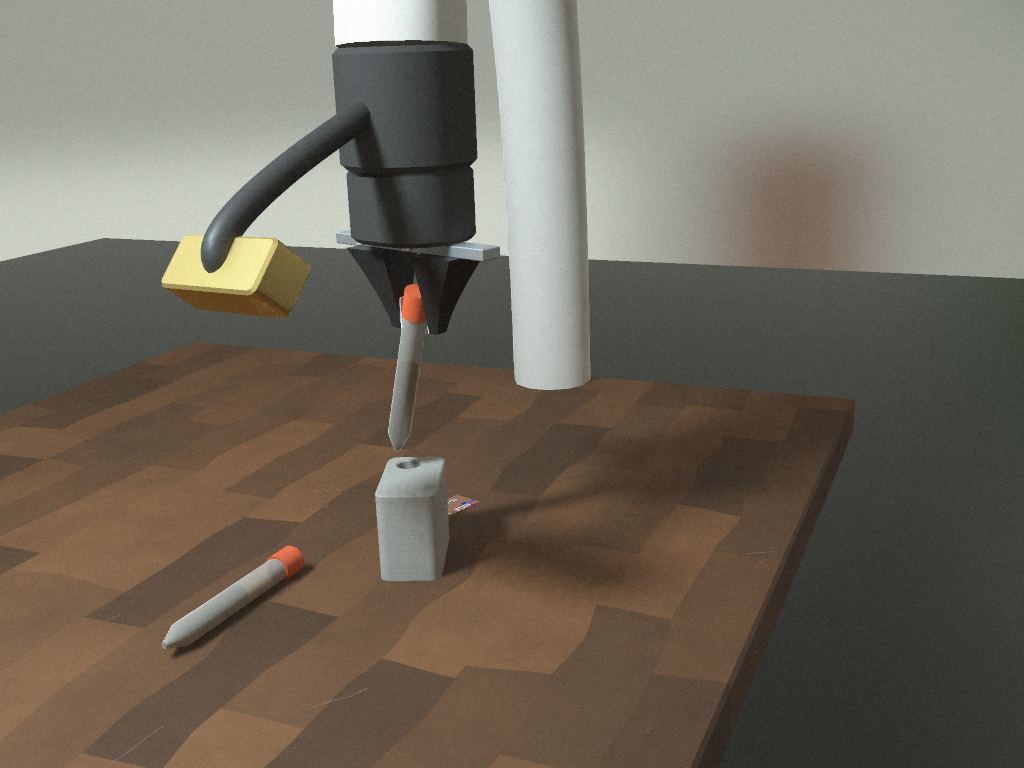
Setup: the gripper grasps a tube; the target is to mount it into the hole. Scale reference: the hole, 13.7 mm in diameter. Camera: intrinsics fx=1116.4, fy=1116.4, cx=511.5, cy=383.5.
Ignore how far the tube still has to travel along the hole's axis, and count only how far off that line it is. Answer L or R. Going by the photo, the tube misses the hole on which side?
L
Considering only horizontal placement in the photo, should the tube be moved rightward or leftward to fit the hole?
It should be moved rightward.
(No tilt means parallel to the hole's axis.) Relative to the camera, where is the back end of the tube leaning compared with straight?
Toward the camera
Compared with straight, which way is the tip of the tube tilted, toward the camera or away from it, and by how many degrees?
Away from the camera, 17°
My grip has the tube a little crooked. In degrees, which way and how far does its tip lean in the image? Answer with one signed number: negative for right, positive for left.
10°
